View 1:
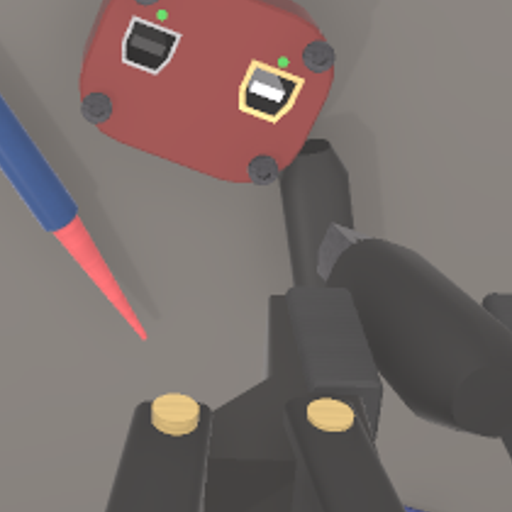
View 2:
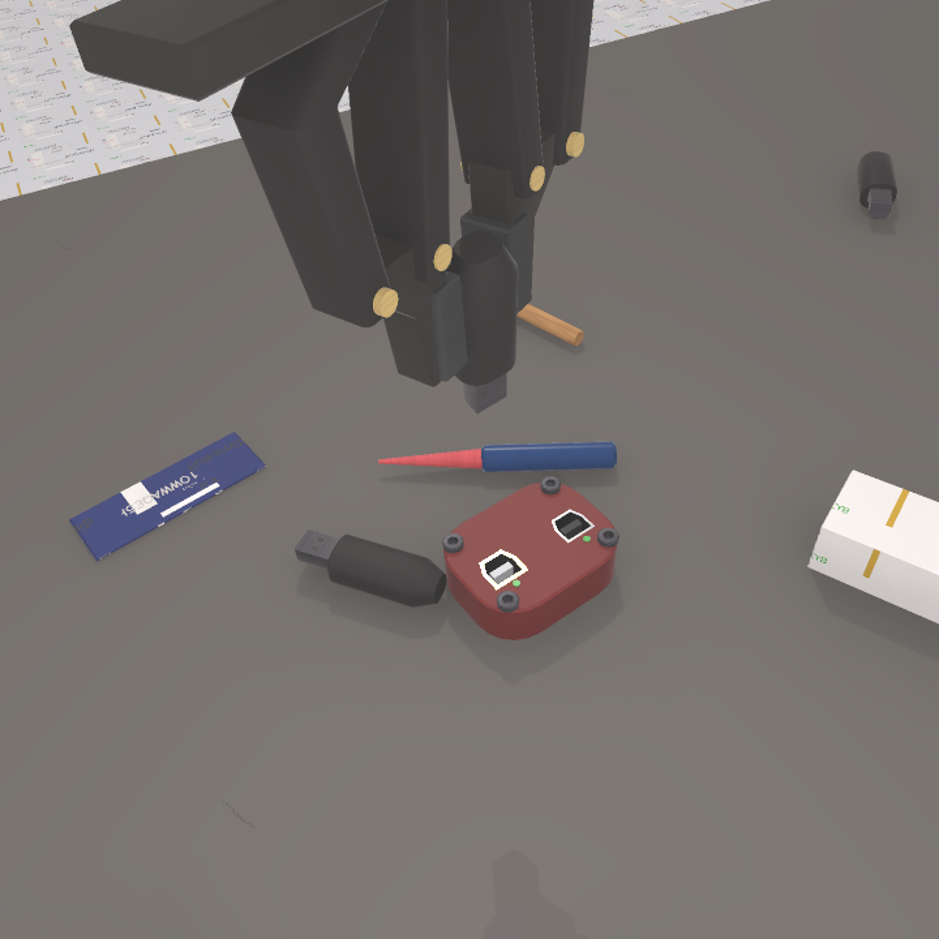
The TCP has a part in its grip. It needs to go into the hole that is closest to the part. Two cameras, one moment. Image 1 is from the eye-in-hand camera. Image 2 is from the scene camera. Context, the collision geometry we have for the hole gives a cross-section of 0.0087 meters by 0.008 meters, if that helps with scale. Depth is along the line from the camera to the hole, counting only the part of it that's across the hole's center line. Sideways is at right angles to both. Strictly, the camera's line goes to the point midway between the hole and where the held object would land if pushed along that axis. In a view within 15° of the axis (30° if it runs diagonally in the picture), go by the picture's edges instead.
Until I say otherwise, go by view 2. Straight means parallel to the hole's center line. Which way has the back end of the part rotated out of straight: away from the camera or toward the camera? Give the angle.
Toward the camera, 11°

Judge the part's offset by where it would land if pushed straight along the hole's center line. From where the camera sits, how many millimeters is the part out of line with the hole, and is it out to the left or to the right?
2.4 mm, to the left

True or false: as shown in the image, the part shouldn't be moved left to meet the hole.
True

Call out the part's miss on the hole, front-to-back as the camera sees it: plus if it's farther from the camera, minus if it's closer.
-1.9 mm

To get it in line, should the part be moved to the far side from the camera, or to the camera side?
To the far side from the camera, 1.9 mm.
